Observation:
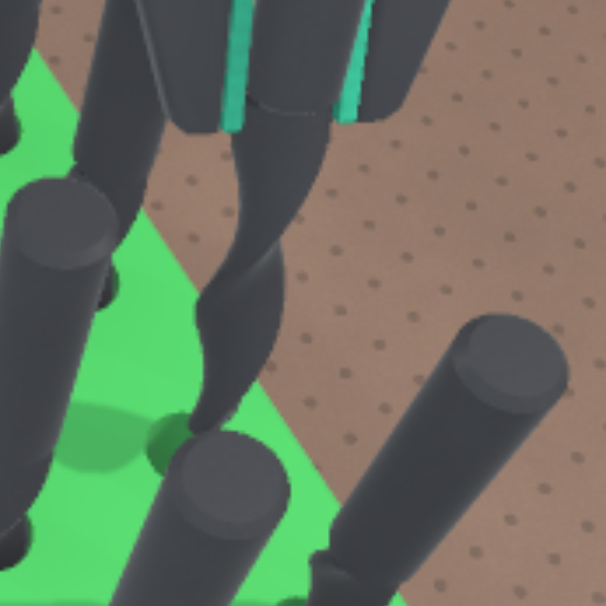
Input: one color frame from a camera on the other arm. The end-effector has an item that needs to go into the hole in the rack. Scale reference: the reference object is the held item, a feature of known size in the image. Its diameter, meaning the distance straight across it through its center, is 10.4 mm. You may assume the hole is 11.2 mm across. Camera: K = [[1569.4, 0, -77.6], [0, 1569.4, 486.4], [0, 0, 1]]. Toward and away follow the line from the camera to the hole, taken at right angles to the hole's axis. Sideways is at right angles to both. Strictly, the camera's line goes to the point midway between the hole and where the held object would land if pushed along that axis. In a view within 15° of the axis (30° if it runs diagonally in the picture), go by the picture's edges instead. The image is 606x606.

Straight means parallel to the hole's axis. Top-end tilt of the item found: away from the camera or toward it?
The top end is tilted 11° away from the camera.
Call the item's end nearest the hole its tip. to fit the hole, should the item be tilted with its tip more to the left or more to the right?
left
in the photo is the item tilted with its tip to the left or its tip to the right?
right
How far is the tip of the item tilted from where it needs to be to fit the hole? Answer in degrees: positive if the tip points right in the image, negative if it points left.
+8°
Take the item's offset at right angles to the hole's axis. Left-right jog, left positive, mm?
1.3 mm
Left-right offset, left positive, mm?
-1.3 mm
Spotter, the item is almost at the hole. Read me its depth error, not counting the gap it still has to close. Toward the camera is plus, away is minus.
-0.9 mm
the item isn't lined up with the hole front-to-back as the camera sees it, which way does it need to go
forward, toward the camera
